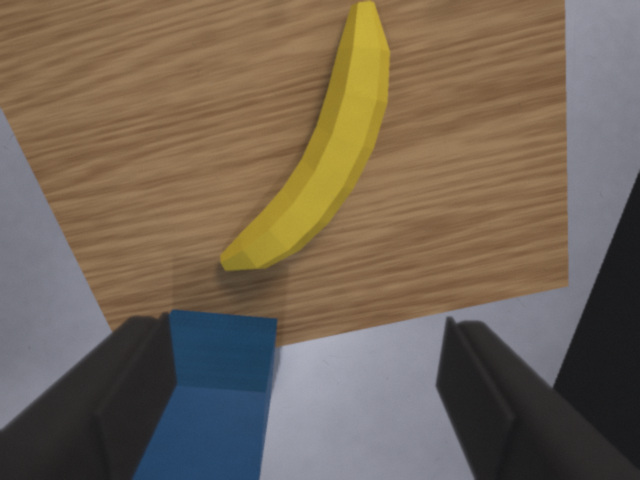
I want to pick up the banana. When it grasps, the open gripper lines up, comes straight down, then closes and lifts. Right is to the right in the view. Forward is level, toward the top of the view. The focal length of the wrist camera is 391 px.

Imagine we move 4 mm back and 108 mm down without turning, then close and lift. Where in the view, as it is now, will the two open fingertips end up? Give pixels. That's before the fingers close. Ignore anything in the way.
(251, 215) and (368, 217)

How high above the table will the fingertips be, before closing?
20 mm

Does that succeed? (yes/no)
no

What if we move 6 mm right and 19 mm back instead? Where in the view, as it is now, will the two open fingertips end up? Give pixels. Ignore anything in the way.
(209, 420) and (455, 422)

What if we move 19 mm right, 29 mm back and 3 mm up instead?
(272, 464) and (515, 466)

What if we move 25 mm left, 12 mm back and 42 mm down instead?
(144, 299) and (319, 302)

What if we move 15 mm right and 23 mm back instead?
(253, 432) and (494, 434)

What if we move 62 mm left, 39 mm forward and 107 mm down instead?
(99, 119) and (230, 122)

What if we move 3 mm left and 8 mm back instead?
(163, 379) and (422, 381)
